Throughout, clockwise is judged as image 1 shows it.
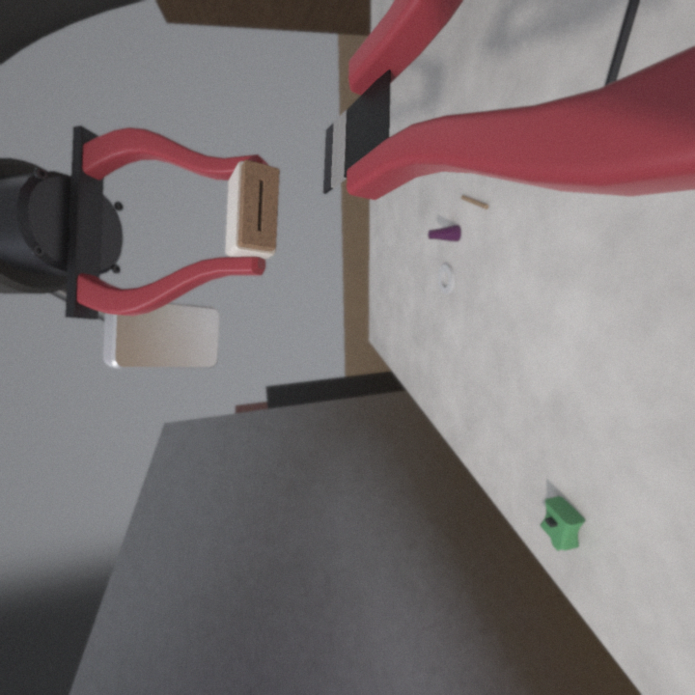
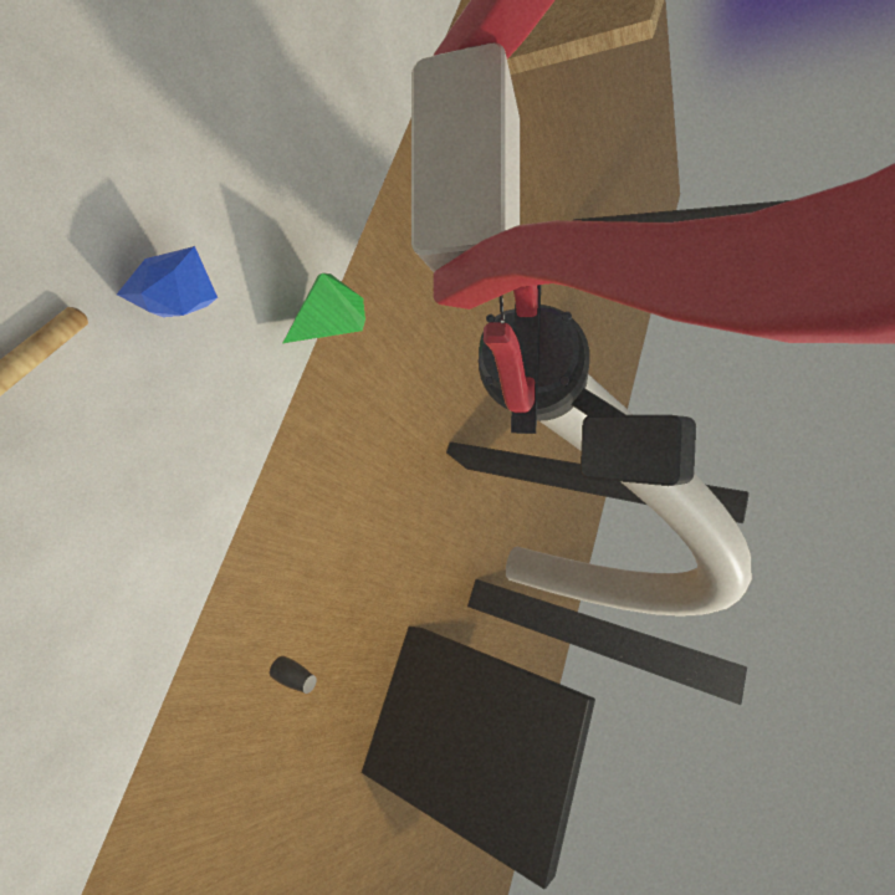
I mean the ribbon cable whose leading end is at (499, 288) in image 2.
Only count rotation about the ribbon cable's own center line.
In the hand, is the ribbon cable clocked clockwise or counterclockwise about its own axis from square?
clockwise
